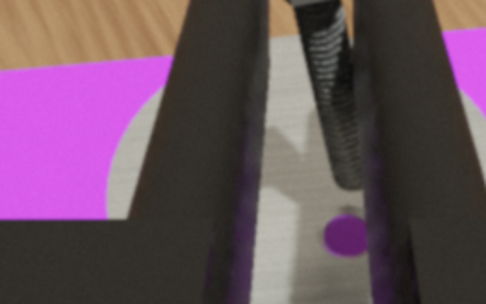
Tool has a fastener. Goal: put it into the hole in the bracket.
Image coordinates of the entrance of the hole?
(348, 231)

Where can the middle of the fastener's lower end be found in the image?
(355, 175)

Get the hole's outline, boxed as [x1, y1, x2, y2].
[323, 210, 373, 252]

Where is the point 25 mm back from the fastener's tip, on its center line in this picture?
(325, 40)

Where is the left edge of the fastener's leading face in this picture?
(333, 176)

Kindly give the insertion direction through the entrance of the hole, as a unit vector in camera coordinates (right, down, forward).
[0.00, 0.75, 0.66]

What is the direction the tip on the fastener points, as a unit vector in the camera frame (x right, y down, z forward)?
[0.16, 0.77, 0.62]

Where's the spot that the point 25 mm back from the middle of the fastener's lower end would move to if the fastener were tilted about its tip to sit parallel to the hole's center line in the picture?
(359, 44)

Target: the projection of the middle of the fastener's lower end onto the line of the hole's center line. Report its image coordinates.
(349, 180)

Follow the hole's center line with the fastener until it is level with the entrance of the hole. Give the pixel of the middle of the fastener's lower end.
(353, 226)

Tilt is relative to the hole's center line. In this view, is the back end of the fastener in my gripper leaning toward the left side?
Yes

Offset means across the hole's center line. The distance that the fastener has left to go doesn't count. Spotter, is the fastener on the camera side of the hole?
No

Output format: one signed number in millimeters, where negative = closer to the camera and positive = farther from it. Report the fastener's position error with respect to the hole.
0.9

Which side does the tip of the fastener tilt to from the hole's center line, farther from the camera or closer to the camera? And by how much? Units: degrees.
closer, 2°

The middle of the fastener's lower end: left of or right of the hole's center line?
right
